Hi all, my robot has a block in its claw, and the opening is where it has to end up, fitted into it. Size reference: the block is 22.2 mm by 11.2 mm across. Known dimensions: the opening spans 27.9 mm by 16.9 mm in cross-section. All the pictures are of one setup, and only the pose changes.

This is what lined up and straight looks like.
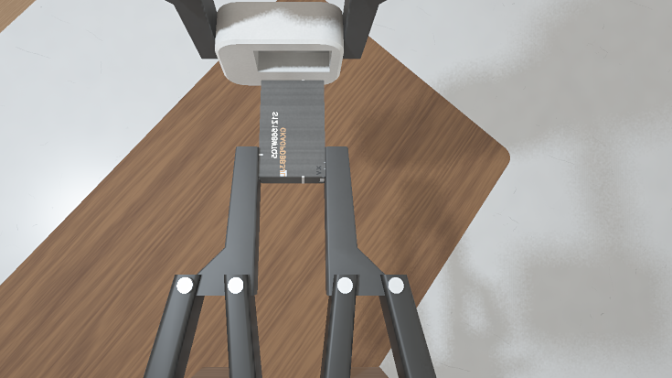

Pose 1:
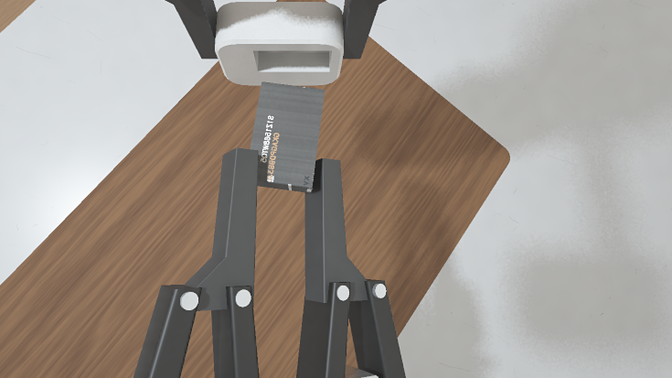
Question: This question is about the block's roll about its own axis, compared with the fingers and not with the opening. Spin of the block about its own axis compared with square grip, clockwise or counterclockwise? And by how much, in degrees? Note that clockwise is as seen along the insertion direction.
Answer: 30° counterclockwise
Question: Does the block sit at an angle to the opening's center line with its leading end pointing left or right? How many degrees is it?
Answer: 8° right
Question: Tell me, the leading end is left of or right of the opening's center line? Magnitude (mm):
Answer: 0 mm
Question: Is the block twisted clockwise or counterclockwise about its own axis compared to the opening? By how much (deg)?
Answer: 0°
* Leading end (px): (293, 91)
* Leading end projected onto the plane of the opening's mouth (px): (293, 59)

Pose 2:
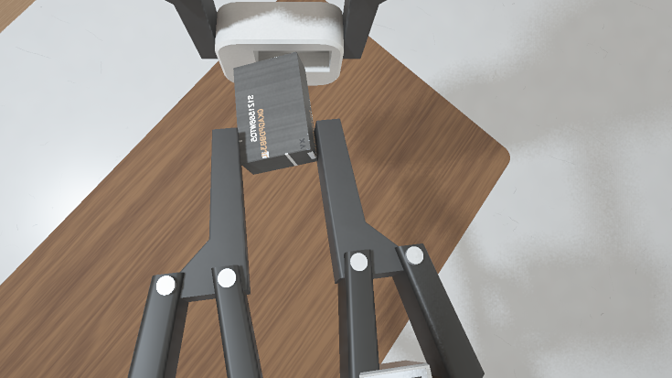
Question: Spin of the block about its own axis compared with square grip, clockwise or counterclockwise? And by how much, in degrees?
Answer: 18° counterclockwise
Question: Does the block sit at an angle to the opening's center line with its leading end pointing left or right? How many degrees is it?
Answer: 7° left
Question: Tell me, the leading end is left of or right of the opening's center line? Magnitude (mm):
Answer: 8 mm left
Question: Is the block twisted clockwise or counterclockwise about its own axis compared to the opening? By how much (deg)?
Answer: 14° counterclockwise
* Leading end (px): (269, 68)
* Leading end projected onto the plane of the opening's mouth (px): (270, 46)

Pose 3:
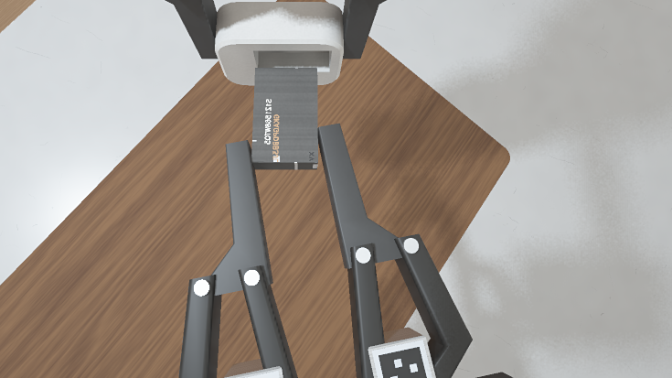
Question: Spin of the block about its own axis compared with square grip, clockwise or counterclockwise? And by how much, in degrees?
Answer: 0°
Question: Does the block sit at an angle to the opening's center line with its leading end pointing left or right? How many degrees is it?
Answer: 0°
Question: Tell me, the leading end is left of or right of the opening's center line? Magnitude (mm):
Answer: 2 mm left
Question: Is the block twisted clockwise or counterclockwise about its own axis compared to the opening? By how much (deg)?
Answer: 0°
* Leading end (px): (286, 74)
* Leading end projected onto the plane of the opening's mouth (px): (287, 61)

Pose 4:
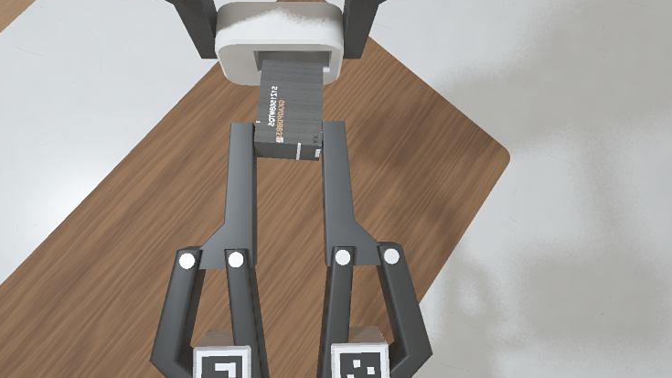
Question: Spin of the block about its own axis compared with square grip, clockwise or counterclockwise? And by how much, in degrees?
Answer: 4° clockwise
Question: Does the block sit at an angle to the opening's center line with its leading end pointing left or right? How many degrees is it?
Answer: 2° right
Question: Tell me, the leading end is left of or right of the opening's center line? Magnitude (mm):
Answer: 0 mm
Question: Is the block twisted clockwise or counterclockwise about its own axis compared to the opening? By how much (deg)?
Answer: 3° clockwise
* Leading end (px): (292, 70)
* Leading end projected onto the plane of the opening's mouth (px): (292, 65)
